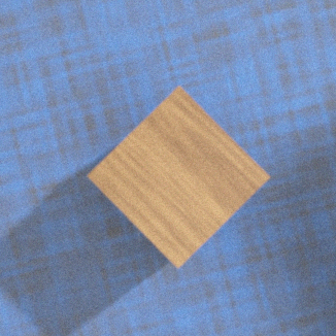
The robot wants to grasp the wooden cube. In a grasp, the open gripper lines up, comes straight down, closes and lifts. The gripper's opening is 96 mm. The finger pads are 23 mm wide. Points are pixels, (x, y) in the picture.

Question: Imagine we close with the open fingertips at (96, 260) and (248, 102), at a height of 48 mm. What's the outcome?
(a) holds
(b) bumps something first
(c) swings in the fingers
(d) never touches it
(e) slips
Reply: a
